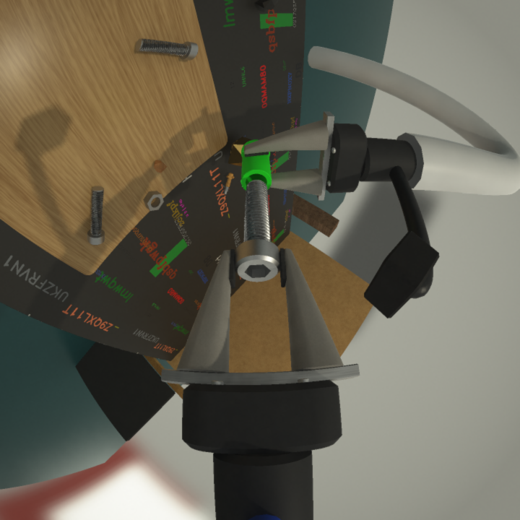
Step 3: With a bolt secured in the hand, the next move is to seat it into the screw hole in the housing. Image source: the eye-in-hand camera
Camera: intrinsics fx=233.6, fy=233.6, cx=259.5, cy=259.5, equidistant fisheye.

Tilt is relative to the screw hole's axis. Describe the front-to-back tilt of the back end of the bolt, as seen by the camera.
Leaning toward the camera

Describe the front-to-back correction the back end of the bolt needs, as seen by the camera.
Leaning away from the camera

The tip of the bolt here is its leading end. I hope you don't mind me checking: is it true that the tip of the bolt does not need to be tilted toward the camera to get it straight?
No
